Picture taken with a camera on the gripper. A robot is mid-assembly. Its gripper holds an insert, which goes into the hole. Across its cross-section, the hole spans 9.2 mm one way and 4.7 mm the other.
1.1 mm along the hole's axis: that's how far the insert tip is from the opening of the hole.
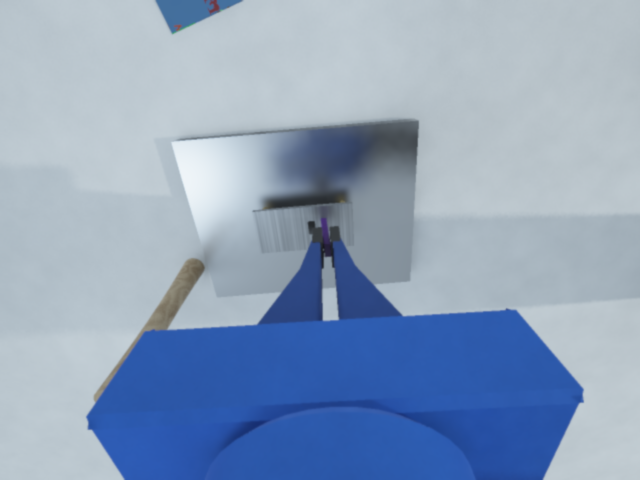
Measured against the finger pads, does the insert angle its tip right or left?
Left
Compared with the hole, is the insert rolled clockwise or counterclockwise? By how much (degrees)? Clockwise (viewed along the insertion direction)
1° clockwise
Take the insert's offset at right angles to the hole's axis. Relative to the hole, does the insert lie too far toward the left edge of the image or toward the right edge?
It lies too far toward the right edge.
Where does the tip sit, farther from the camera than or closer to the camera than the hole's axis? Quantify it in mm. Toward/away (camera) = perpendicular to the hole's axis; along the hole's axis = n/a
2.9 mm closer
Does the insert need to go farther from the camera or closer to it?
Farther from the camera, by 2.9 mm.
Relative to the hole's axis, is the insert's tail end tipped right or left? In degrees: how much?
2° right
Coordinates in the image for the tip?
(323, 223)
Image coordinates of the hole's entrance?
(311, 227)
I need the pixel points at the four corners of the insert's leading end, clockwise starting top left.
(320, 218), (326, 217), (327, 229), (321, 230)
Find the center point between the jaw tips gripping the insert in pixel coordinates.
(326, 239)
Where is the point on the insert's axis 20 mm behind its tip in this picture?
(325, 238)
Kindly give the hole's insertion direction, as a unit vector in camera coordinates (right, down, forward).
[-0.03, -0.46, 0.89]
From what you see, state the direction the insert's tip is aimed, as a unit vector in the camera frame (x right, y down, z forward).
[-0.06, -0.46, 0.89]
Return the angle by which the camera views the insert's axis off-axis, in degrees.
24
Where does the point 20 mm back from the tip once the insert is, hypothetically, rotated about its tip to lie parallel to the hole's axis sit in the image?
(324, 238)
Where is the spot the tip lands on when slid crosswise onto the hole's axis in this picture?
(311, 228)
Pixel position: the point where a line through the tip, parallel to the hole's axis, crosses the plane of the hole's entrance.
(323, 223)
